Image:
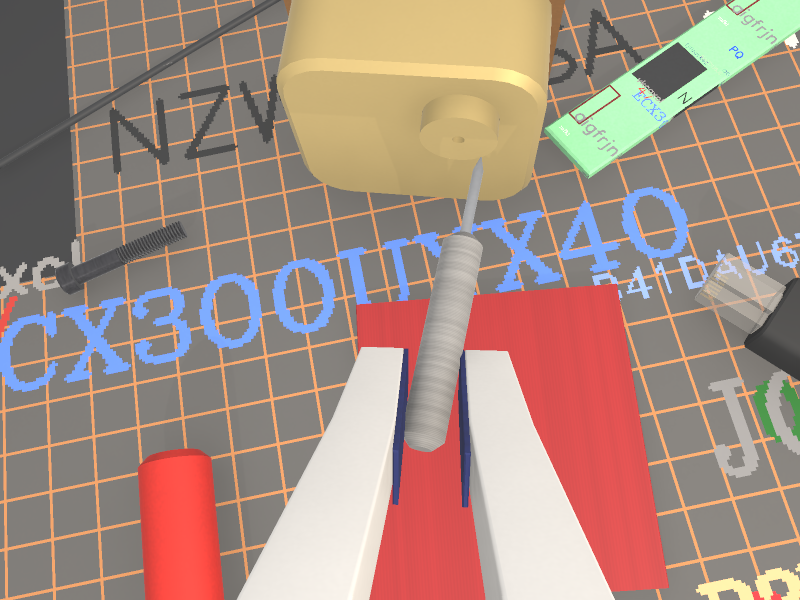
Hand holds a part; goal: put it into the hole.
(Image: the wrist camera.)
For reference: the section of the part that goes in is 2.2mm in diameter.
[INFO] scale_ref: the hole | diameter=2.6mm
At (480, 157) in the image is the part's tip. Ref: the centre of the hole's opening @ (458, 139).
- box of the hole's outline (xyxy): [452, 136, 464, 143]
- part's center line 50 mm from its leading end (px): (434, 379)
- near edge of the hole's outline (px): (458, 136)
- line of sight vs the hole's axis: 59°
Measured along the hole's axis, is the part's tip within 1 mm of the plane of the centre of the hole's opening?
yes
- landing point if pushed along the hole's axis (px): (481, 156)
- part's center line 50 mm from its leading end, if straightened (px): (461, 386)
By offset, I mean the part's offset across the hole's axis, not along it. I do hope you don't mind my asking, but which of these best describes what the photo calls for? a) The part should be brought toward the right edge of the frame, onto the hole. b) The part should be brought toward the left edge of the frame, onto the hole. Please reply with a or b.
b
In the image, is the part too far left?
No
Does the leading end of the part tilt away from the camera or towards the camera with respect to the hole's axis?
away
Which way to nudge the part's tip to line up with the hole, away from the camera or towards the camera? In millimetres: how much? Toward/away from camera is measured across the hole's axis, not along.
towards, 6.1 mm
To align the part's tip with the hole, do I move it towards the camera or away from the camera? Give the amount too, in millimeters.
towards, 6.1 mm
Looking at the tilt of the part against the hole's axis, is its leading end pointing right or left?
right
